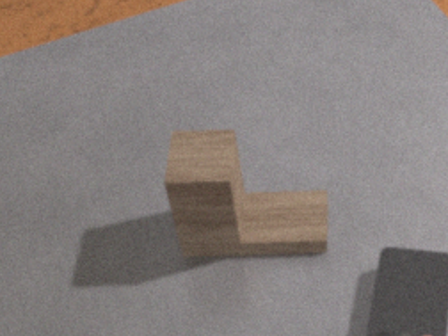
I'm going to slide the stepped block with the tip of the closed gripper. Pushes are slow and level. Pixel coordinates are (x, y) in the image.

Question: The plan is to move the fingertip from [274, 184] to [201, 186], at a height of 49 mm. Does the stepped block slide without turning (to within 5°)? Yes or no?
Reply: No
